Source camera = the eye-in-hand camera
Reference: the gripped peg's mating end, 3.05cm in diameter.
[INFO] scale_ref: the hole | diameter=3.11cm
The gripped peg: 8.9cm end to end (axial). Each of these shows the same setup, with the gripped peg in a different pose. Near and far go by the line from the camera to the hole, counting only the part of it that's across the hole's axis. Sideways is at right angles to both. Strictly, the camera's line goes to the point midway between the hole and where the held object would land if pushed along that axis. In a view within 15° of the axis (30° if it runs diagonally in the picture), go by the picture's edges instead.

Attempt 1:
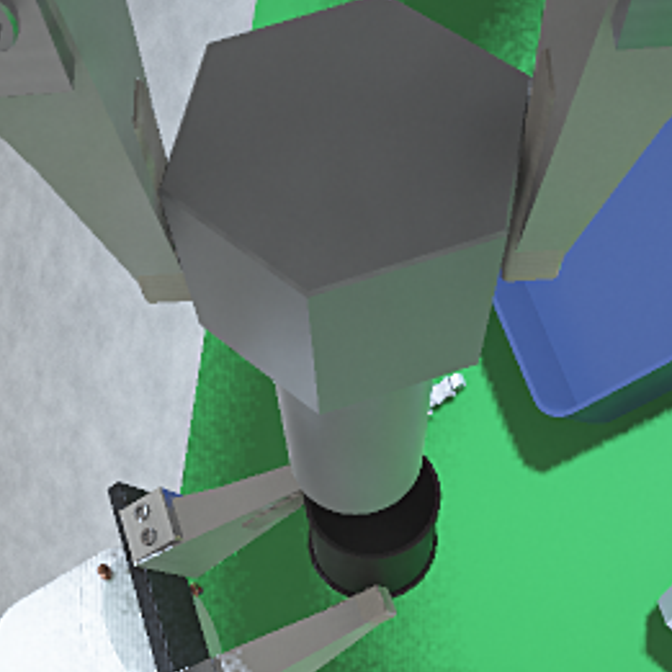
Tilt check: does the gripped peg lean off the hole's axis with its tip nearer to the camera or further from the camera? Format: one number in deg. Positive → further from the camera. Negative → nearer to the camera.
-2
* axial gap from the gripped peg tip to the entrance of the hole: 12 mm

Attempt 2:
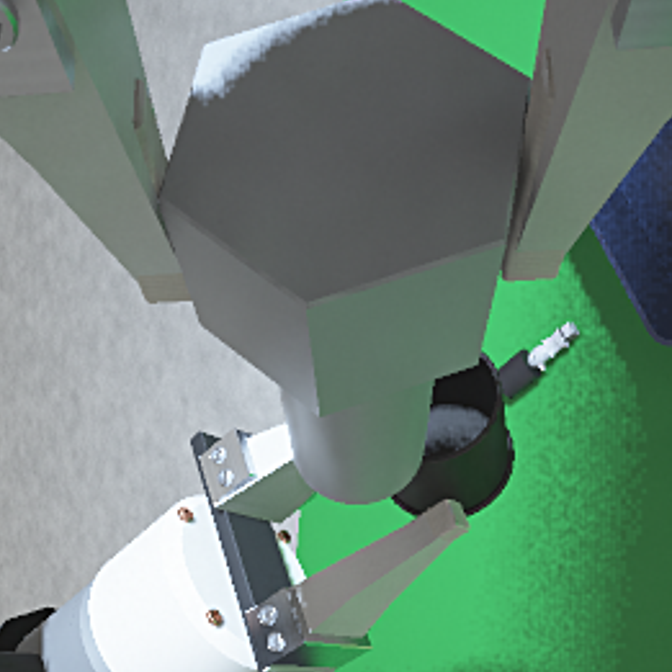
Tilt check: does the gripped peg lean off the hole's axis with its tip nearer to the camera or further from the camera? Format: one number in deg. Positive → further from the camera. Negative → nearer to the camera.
5
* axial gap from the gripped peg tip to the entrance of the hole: 3 mm

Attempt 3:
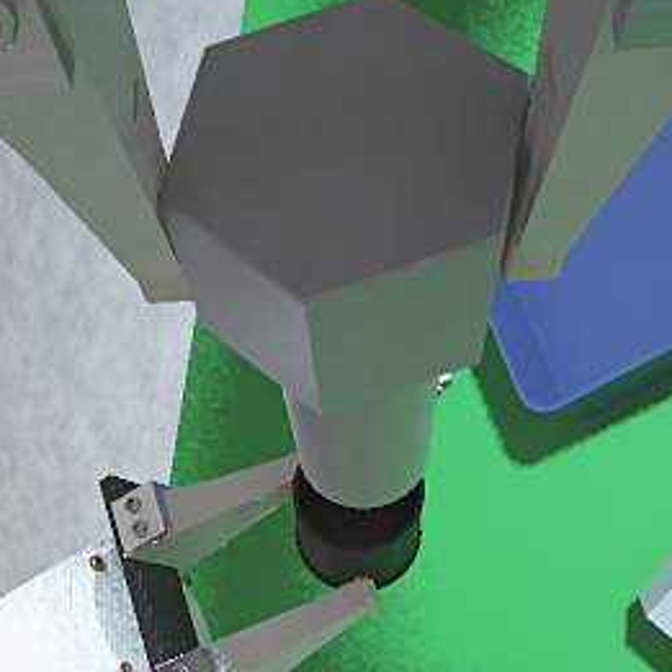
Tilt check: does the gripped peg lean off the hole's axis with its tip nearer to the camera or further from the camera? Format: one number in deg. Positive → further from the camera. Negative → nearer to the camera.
-1
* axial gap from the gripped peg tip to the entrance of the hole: 17 mm

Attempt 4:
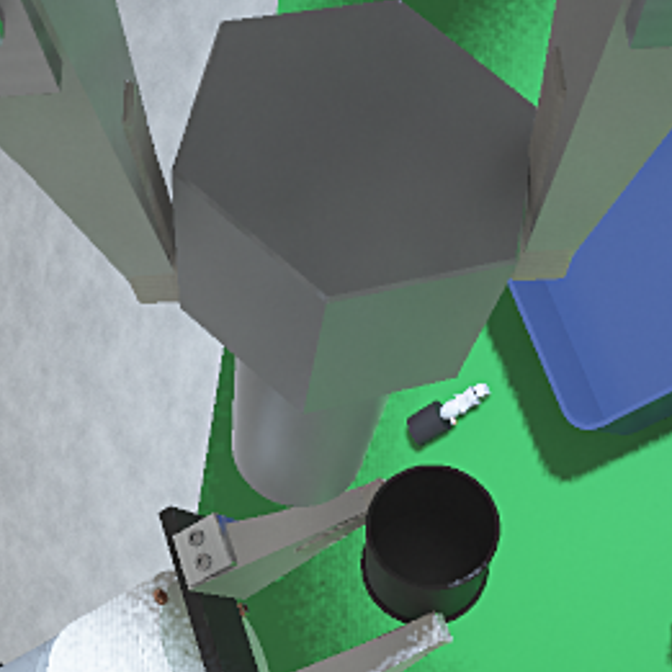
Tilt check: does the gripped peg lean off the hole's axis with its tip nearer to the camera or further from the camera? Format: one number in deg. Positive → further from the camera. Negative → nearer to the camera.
-1
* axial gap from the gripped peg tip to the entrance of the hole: 20 mm

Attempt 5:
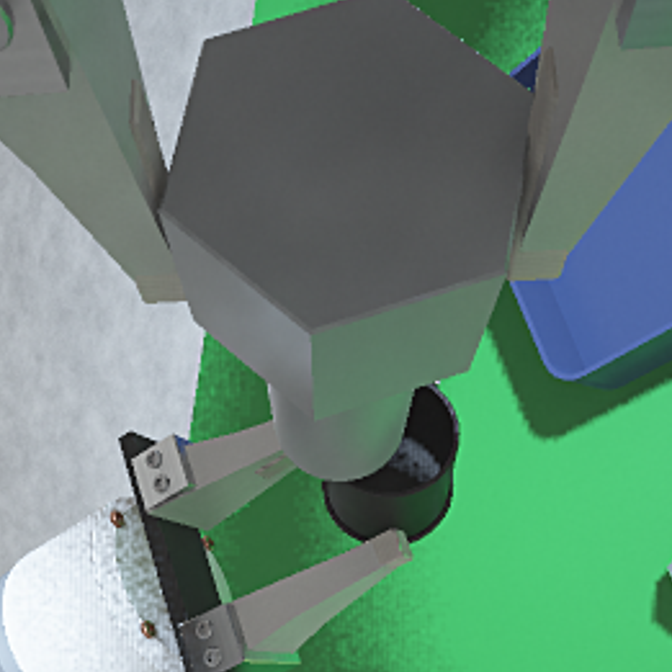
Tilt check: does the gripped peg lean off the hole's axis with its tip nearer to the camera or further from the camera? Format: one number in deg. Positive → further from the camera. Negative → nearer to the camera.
6
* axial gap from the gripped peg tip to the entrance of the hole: 7 mm

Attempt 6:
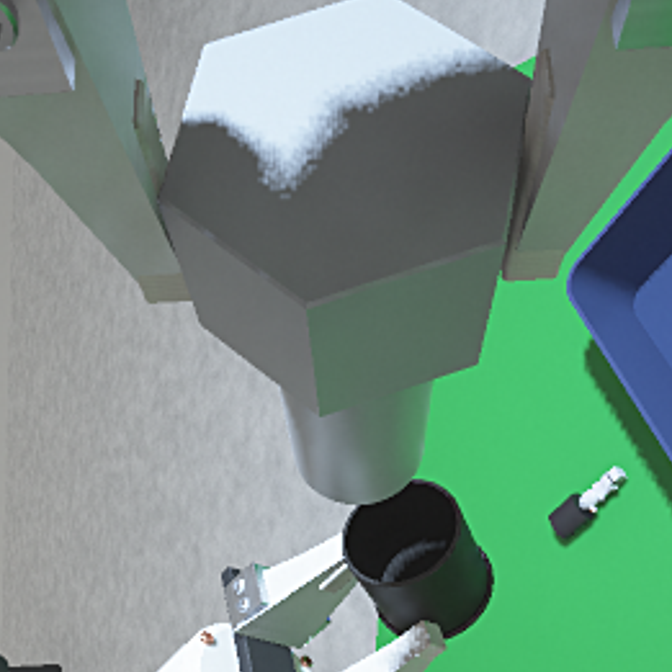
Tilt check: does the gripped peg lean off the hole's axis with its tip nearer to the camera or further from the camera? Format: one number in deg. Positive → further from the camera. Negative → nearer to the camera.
20
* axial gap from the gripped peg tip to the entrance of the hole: 34 mm

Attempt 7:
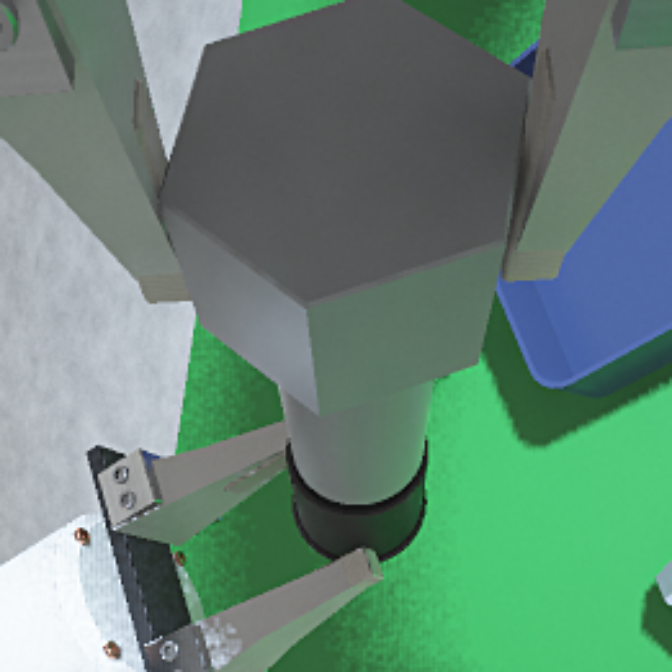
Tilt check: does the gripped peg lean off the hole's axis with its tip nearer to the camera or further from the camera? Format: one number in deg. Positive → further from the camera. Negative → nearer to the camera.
0
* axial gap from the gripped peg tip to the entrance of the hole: 1 mm

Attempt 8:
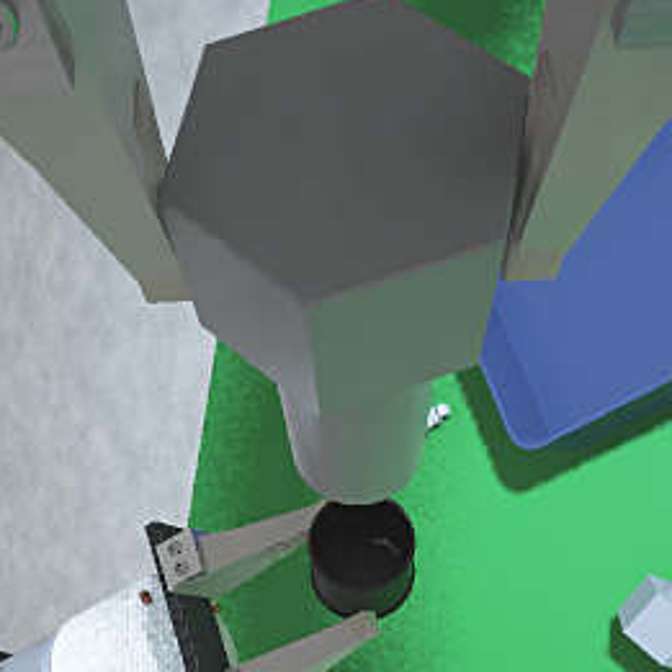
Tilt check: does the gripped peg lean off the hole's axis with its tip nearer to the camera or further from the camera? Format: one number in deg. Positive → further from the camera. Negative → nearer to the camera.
0
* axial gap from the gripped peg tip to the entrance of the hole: 65 mm
